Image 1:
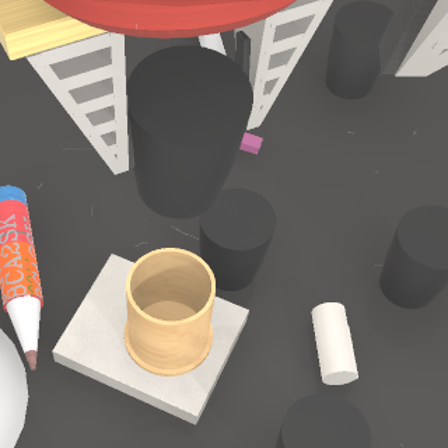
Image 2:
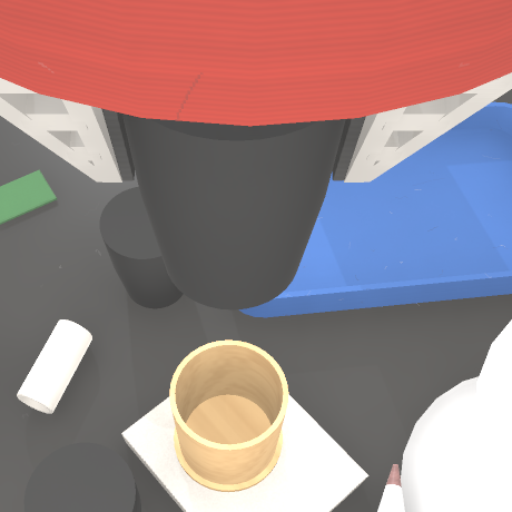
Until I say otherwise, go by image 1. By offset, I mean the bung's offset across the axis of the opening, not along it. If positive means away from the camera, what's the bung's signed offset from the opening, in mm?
-2.0 mm
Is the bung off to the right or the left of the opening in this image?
The right
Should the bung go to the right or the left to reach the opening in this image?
The left
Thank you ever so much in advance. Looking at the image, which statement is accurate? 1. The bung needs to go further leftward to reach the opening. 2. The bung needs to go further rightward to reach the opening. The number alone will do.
1
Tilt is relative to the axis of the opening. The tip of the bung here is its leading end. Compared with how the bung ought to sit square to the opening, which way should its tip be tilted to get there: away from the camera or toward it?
Toward it
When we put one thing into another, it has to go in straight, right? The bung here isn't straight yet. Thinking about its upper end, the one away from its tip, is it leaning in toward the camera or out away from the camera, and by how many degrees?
In toward the camera, 5 degrees.
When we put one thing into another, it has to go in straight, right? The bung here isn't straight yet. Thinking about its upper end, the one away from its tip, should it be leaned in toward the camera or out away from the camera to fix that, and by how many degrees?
Out away from the camera, 5 degrees.
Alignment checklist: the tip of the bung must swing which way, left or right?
right
